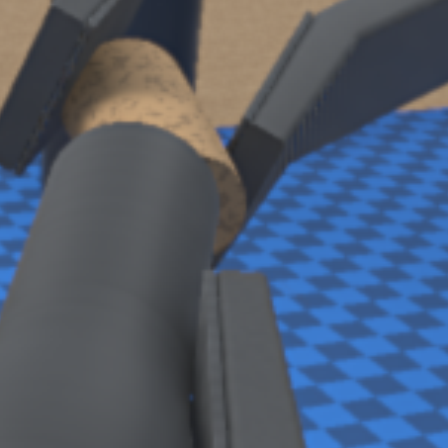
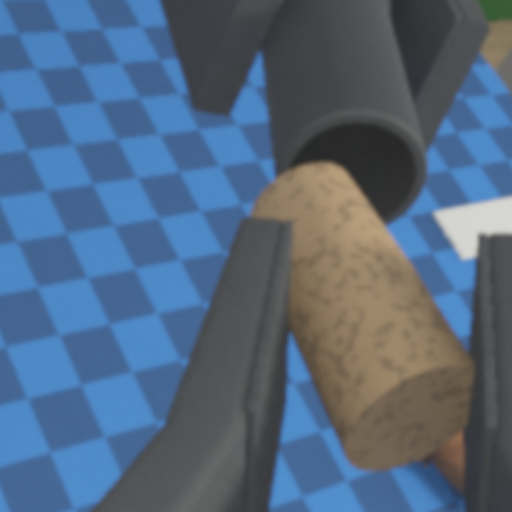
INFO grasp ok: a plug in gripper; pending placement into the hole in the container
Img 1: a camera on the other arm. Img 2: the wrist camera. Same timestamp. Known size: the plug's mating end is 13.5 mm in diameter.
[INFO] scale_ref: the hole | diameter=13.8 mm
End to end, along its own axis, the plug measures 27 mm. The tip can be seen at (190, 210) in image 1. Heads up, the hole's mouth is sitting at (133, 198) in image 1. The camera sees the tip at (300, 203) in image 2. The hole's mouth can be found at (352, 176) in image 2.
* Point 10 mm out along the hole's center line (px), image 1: (146, 149)
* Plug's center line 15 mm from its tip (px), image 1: (150, 145)
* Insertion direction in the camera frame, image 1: [-0.14, 0.29, -0.95]
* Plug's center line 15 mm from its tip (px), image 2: (360, 314)
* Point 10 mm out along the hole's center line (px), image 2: (363, 235)
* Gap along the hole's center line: 3.6 mm
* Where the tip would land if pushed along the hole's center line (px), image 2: (297, 182)
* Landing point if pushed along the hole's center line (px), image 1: (186, 229)
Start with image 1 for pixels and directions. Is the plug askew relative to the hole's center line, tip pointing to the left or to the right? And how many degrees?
20.5 deg right
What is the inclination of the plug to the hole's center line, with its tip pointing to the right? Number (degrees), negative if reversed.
20.5
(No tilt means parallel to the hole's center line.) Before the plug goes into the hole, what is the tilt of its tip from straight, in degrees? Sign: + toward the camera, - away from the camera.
+6.7°
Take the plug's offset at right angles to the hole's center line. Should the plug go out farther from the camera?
No
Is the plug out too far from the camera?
Yes
